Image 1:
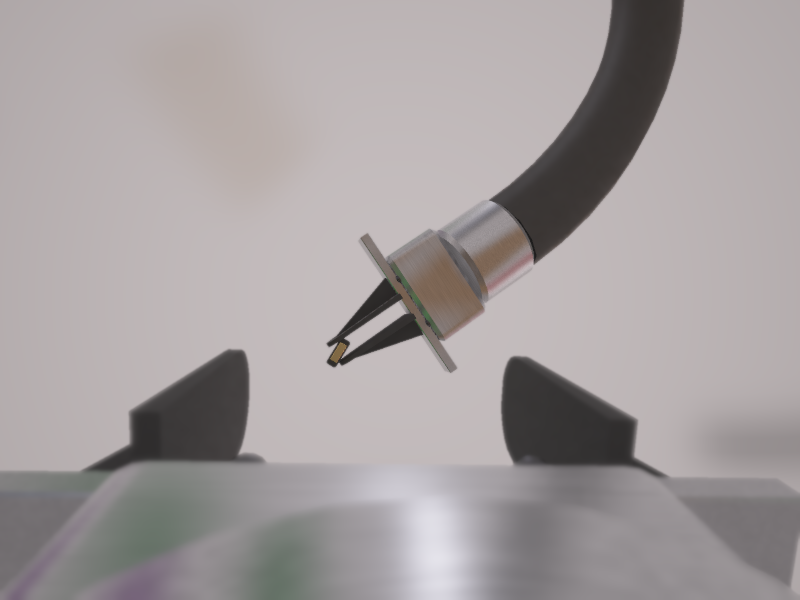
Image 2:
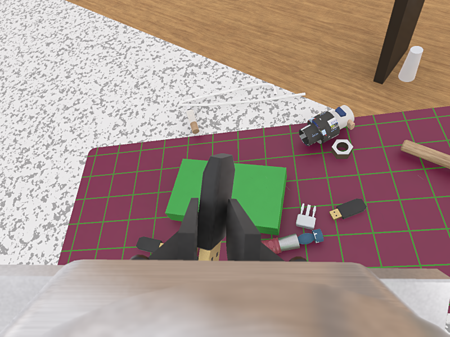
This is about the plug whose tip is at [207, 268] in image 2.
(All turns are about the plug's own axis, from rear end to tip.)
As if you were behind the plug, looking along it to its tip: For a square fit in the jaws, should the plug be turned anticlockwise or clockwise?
Anticlockwise
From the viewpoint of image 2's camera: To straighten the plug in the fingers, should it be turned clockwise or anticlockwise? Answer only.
Anticlockwise
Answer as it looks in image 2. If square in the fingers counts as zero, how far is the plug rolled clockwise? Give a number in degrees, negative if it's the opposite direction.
24
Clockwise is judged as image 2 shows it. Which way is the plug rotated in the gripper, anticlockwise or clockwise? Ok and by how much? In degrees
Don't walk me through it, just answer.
Clockwise, 24°
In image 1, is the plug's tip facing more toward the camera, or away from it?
Toward
